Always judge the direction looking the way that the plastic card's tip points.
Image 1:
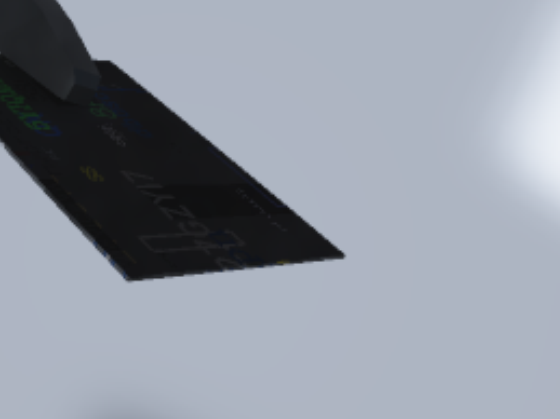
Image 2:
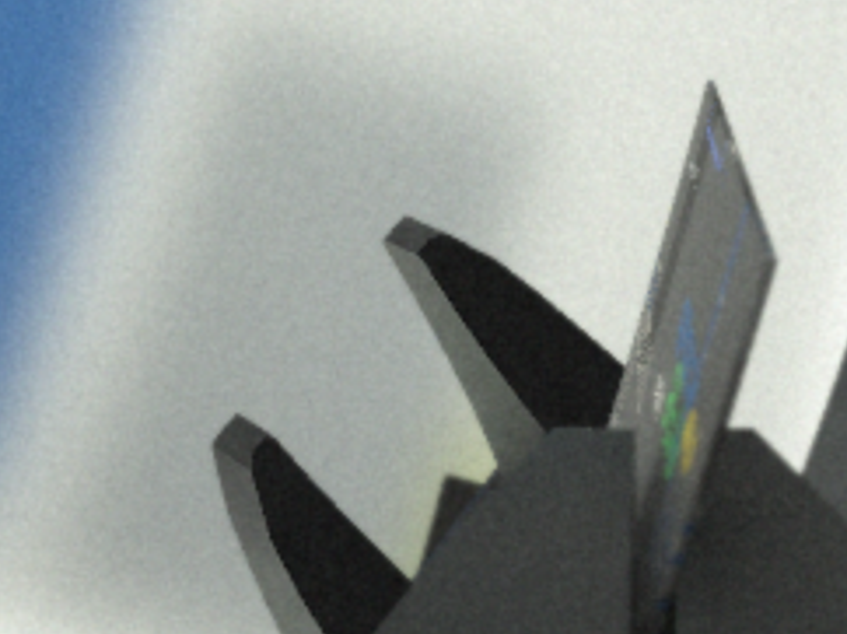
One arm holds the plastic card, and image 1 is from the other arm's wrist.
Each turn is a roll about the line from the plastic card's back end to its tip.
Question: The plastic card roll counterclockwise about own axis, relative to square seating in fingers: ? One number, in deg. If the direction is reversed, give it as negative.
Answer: -15

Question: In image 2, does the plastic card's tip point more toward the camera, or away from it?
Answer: Away
